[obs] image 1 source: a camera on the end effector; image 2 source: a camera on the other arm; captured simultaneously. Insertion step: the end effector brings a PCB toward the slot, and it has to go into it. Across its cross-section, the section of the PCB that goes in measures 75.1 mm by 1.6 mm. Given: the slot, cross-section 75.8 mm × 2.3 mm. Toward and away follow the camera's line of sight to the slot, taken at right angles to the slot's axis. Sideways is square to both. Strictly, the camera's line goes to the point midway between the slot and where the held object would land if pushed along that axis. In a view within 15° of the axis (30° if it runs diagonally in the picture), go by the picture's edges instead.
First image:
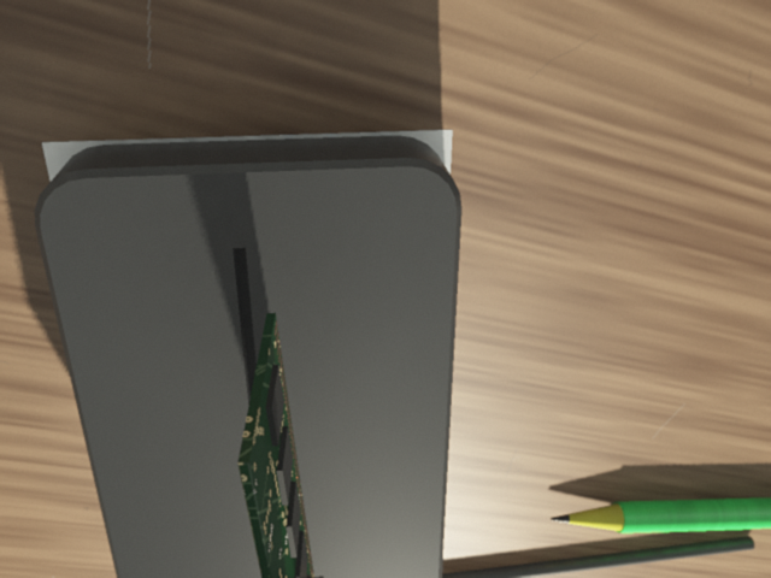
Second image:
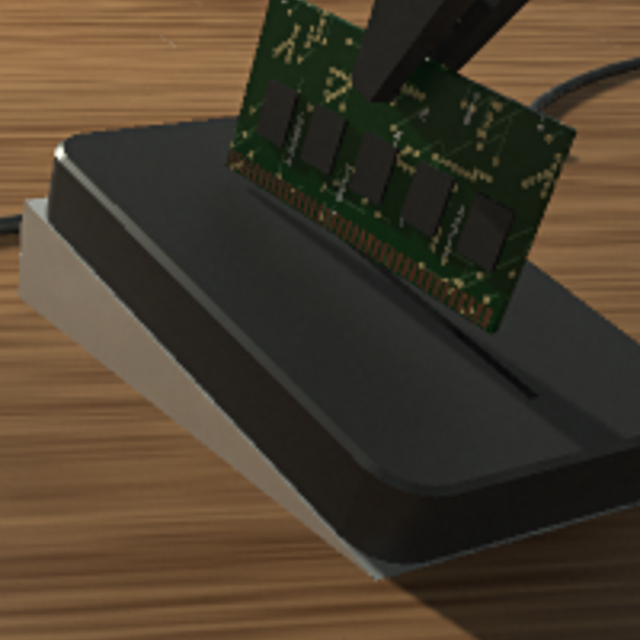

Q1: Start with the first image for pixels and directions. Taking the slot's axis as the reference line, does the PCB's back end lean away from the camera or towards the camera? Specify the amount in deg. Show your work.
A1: Leading end at (294, 463)
20 mm back along its center line: (285, 545)
If it were straight, that would be at (295, 537)
The difference has a component of 7.9 px away from the camera
At about 4.07 px/mm, that's 7.9 / 4.07 = 1.9 mm
Its back end leans asin(1.9 / 20) = 5° that way, so its leading end points towards the camera
So: 5° away

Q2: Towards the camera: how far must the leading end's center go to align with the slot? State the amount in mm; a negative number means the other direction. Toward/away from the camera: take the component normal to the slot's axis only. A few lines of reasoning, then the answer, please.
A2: The first image: leading end at (294, 463), slot at (255, 417)
The second image: leading end at (348, 242), slot at (398, 282)
Let g be the gap along the axis, d the offset away from the first image's camera, and s the offset to the right in the first image
s ≈ 7.9 mm
In the first image it looks 9.1 mm out along the axis: 0.6 g + 0.8 d - 0.03 s = 9.1
In the second image it looks 4.6 mm out along the axis: 0.88 g + 0.34 d - 0.32 s = 4.6
Solving: g = 5.1 mm, d = 7.9 mm
So: 7.9

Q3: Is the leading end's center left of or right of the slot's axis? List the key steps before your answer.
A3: Leading end at (294, 463), slot at (255, 417)
Gap along the axis ≈ 5.0 mm
Pushed straight in, it lands at (293, 447)
Its miss has a component of 38.7 px right
Scale that way ≈ 4.89 px/mm
Offset = 38.7 / 4.89 = 7.9 mm
So: right

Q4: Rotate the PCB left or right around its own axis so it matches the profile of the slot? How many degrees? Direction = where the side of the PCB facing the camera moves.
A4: 3° right

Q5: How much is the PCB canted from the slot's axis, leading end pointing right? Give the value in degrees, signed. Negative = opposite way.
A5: 5

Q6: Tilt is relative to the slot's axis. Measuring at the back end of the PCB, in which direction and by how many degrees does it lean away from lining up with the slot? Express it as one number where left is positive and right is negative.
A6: +5°

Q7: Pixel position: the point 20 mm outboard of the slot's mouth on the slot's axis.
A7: (252, 485)

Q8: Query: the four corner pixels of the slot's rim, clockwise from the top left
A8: (233, 253), (246, 252), (273, 548), (263, 549)

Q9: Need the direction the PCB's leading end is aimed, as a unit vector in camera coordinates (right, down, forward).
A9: [-0.03, -0.54, 0.84]

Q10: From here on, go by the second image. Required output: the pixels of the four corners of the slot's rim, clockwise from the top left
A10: (282, 189), (291, 188), (536, 393), (526, 396)

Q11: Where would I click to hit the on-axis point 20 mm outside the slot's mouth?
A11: (431, 188)

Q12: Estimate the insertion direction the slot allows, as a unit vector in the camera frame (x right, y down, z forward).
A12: [-0.12, 0.76, 0.63]

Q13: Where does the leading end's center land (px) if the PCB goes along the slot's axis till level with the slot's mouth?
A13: (341, 264)

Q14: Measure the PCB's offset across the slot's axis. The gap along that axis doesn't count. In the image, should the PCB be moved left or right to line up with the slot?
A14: Right

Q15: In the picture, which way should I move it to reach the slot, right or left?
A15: right
